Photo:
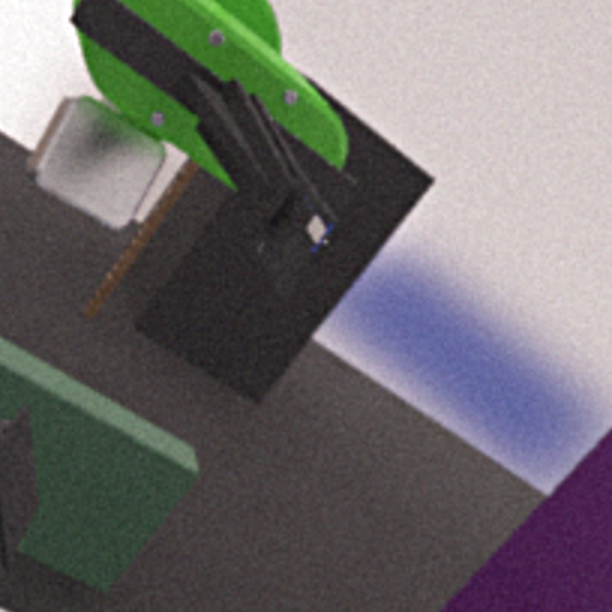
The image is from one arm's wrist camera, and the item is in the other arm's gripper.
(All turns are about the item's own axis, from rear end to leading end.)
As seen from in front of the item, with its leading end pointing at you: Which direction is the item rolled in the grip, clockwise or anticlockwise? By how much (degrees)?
6° anticlockwise

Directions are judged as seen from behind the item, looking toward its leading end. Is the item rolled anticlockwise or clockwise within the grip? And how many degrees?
6° clockwise
